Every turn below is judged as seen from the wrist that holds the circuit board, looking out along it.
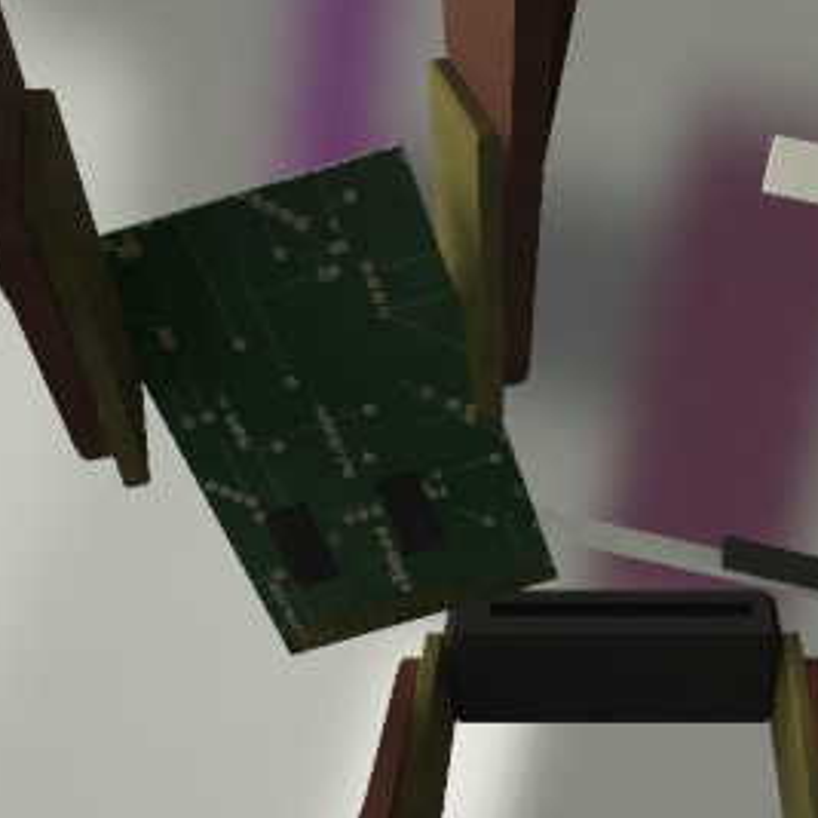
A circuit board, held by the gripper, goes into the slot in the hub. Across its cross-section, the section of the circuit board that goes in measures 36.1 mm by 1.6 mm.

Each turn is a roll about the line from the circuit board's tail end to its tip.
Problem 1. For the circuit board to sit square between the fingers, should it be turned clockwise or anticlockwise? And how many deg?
15 deg anticlockwise
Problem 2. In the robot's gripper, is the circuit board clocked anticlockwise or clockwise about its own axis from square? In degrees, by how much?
15 deg clockwise
